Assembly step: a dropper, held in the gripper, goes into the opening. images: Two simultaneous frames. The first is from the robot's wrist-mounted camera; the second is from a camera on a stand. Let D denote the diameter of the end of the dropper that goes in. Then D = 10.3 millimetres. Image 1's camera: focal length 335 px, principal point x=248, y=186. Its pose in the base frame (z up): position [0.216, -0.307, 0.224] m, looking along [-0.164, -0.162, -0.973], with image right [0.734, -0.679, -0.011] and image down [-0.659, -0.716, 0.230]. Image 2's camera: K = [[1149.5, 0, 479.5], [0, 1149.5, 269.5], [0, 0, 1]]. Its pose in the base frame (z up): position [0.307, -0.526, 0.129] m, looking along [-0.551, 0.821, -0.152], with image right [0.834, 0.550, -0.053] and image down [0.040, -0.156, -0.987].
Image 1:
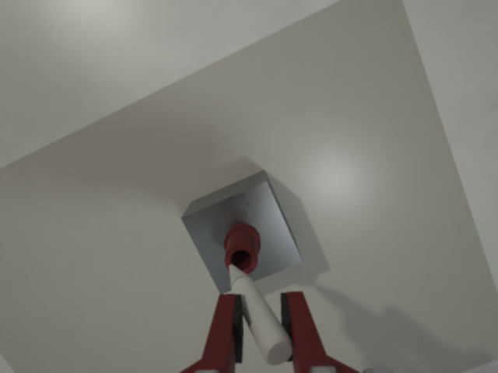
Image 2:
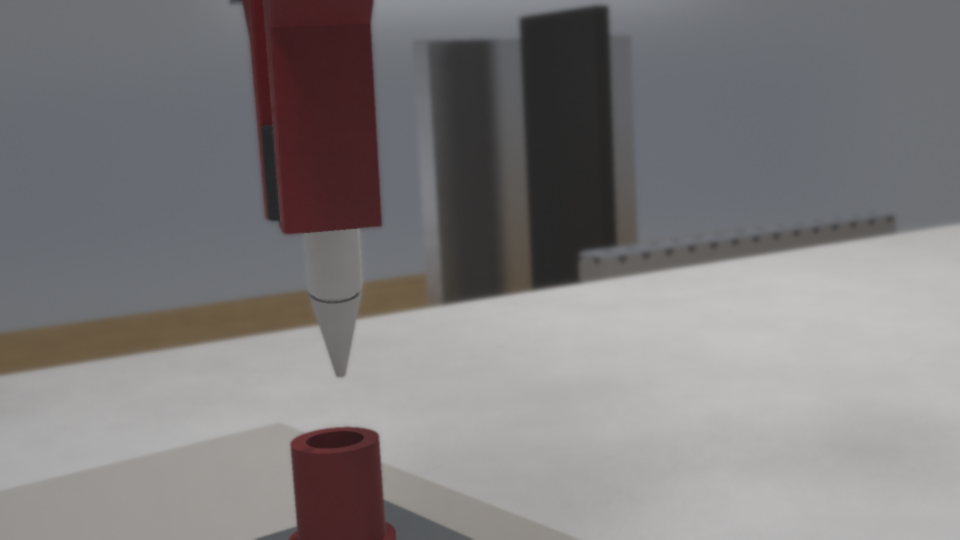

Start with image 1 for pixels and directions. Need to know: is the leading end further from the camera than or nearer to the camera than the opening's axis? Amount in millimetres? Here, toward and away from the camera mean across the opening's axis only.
Nearer, 2.0 mm
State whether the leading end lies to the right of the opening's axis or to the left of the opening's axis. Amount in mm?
Left, 4.6 mm
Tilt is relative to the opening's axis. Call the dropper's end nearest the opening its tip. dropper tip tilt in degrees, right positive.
-18.6
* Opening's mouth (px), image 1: x=241, y=260
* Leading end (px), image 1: x=231, y=266
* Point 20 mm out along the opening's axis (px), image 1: x=239, y=279
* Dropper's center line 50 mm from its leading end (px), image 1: x=268, y=332
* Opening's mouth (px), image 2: x=334, y=439
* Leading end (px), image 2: x=340, y=374
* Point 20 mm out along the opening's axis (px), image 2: x=327, y=340
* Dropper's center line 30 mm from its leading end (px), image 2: x=331, y=239
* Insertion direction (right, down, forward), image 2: [0.05, 0.99, 0.15]
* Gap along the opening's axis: 11.8 mm
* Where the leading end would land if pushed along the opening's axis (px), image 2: x=344, y=432
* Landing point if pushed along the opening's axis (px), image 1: x=232, y=255
